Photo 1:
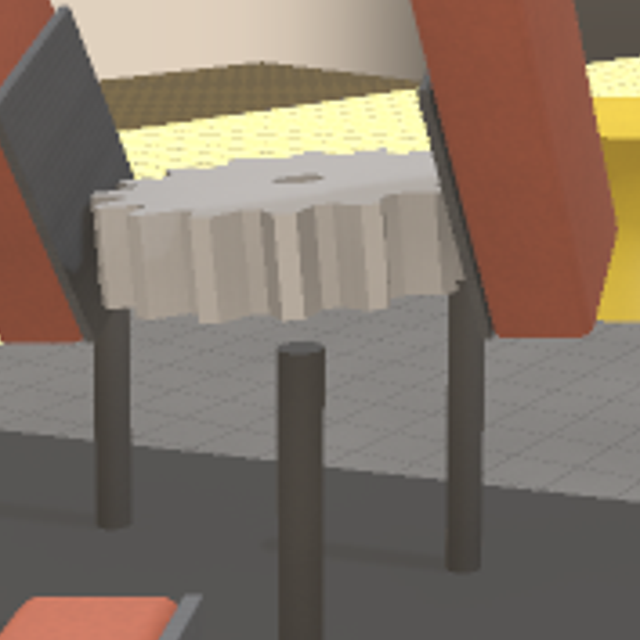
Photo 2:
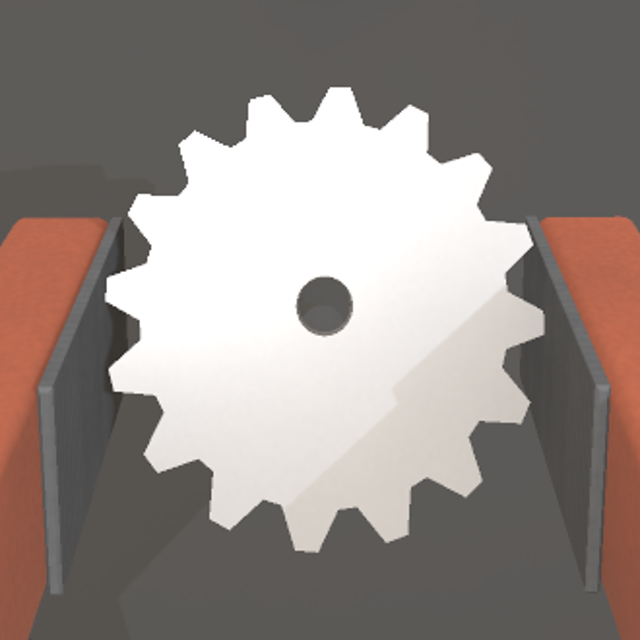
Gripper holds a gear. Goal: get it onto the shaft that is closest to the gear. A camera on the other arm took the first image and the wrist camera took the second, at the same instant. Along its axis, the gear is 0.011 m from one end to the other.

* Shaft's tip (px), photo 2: [322, 328]
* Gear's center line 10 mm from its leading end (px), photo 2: [324, 305]
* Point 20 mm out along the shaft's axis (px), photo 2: [339, 335]
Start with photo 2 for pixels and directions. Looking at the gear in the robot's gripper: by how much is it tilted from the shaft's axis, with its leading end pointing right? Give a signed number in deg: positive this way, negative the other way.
5
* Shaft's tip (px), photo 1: [300, 347]
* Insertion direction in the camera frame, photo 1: [-0.03, 0.99, 0.16]
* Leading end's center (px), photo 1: [306, 275]
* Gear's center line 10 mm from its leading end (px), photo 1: [299, 188]
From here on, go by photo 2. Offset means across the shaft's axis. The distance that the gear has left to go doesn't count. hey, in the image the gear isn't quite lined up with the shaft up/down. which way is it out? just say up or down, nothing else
up
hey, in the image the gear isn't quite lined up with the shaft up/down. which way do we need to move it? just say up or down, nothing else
down
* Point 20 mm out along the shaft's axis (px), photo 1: [300, 172]
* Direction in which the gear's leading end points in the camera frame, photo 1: [0.06, 0.99, 0.14]
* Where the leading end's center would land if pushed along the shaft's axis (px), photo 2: [318, 303]
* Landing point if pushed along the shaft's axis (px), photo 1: [306, 340]
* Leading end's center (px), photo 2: [324, 304]
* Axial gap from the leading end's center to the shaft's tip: 7.7 mm
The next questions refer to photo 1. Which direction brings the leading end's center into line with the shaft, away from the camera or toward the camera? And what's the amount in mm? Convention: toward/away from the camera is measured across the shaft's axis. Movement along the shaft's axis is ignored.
Toward, 2.8 mm
